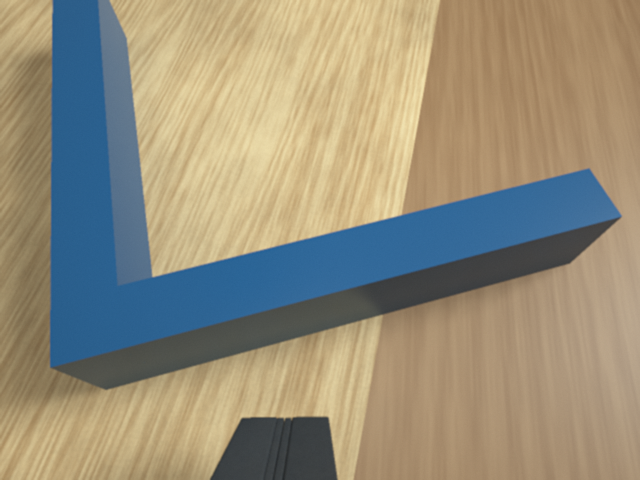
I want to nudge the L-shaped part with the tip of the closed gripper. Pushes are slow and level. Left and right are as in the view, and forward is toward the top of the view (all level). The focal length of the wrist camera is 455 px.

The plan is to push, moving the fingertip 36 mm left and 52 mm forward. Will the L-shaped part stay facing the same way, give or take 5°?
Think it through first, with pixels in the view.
The push goes from [285, 455] to [164, 250].
In the view, it goes mostly up.
The center of mass is at [215, 202]. Projected to the push's height, it's at [209, 188].
The push's line passes left of the center of mass.
Pushing up, left of the center of mass, turns it clockwise.
Answer: No

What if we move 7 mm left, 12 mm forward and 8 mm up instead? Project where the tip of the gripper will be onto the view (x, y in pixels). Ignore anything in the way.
[253, 393]

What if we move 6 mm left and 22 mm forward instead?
[262, 359]

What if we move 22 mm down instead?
[291, 459]
